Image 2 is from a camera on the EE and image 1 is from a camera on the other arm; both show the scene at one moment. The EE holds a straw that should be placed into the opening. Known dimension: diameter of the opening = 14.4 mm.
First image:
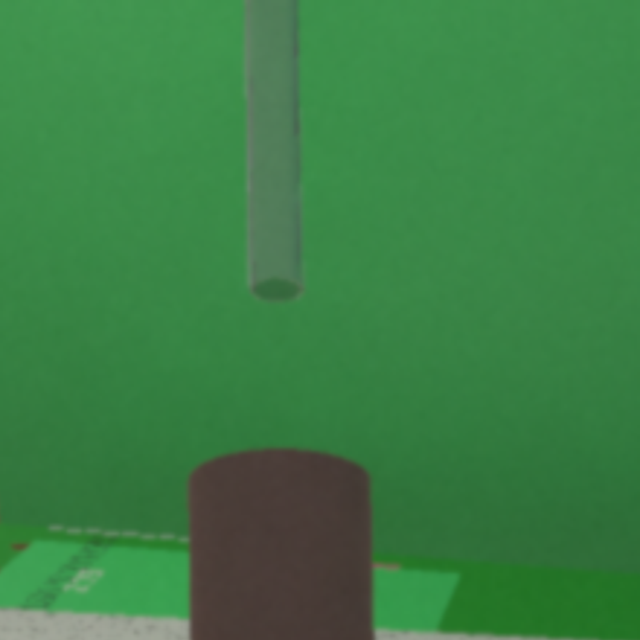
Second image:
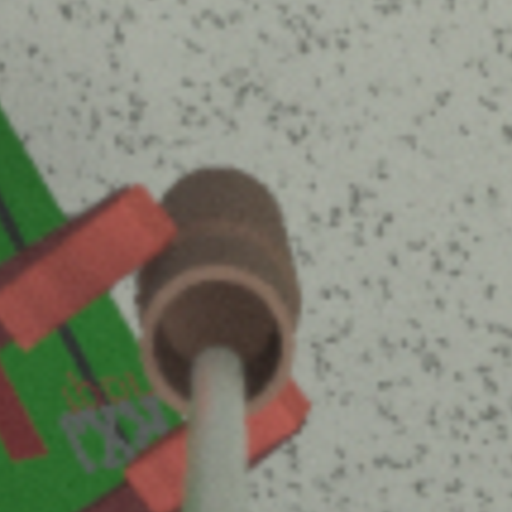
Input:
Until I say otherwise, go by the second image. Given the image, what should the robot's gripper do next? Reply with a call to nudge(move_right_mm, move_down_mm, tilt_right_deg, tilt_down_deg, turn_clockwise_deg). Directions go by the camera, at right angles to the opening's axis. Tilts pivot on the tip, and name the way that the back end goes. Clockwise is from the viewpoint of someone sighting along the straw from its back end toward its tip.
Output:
nudge(0.0, 0.0, 0, 0, 0)
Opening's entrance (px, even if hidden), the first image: [280, 482]
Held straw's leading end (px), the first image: [276, 289]
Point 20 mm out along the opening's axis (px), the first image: [276, 281]
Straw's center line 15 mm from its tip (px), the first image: [274, 142]
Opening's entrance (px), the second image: [217, 345]
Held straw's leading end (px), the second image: [217, 372]
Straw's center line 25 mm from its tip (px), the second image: [217, 413]
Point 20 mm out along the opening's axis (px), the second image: [217, 373]
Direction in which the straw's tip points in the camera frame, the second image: [-0.08, -0.31, 0.95]
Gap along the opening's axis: 19.1 mm
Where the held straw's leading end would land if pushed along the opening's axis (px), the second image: [217, 345]
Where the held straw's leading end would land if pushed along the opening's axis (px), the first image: [280, 482]
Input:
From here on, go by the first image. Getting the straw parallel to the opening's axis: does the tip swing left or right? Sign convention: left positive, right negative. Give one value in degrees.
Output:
0
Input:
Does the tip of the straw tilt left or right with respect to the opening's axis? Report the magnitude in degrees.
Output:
0 degrees
